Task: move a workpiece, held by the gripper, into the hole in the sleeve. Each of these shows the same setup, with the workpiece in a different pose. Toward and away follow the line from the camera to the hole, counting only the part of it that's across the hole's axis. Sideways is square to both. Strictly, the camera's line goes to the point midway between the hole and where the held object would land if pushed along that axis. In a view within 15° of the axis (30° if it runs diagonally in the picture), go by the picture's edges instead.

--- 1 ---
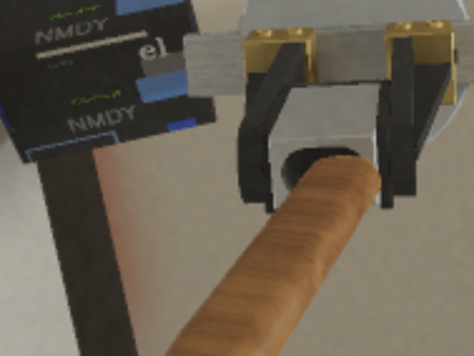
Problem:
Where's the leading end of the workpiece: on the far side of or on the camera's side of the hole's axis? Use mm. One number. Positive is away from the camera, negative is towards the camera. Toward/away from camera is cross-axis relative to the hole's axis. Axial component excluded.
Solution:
-4
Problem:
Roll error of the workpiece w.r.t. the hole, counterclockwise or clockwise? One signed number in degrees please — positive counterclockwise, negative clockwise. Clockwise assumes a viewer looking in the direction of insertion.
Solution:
-2
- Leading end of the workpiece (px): (353, 167)
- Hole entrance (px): (323, 173)

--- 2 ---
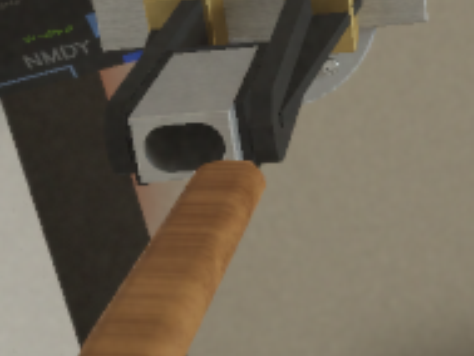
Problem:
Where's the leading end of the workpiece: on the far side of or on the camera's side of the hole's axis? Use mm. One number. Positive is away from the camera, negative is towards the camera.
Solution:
-5
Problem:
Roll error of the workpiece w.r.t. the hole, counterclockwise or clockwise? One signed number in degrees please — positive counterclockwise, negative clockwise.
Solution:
-4
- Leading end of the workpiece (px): (235, 170)
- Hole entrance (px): (184, 147)

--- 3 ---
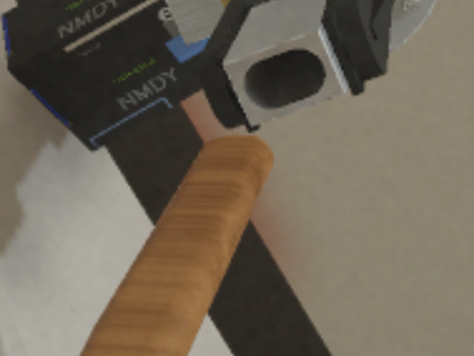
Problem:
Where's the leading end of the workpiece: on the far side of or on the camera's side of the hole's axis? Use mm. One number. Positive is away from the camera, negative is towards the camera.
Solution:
9
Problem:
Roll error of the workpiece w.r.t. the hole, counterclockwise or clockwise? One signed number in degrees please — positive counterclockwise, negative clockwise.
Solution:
-19
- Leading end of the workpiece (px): (243, 145)
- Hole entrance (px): (284, 79)

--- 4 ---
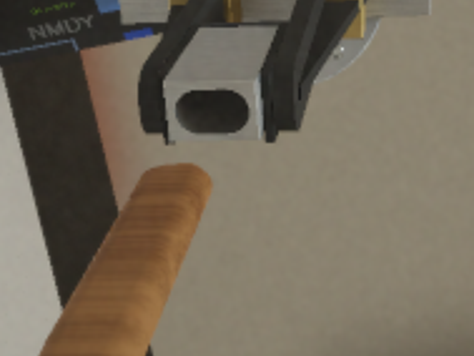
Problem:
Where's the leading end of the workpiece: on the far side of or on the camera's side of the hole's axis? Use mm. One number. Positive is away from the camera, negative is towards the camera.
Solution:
0
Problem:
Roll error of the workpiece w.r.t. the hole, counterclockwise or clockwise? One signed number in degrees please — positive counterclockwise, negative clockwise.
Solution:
0
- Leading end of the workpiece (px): (181, 174)
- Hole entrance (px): (212, 111)
